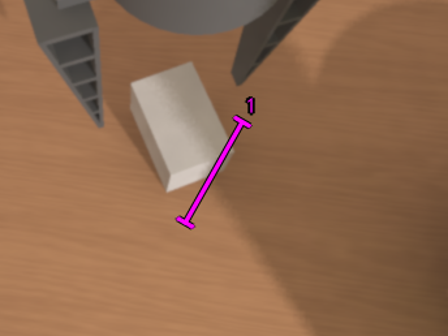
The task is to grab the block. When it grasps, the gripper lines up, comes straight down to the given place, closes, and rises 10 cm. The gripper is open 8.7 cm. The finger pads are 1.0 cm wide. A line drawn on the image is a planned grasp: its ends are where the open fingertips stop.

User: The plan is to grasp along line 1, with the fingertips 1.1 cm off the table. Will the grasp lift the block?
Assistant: No
